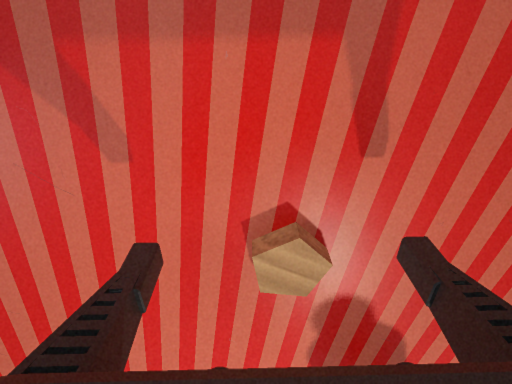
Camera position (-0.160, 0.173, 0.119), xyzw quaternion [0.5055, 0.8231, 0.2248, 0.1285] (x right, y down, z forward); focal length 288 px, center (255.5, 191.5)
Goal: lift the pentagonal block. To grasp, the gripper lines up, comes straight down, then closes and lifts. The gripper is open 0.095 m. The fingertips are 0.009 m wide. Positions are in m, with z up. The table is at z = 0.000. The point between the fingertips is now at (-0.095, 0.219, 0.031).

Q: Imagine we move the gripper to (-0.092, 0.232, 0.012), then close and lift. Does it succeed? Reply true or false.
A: false

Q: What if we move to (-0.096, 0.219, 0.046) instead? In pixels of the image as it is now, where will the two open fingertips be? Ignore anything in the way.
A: (151, 279) and (418, 273)

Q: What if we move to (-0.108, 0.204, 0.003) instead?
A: (156, 180) and (365, 175)

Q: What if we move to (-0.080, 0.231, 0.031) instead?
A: (178, 286) and (396, 281)
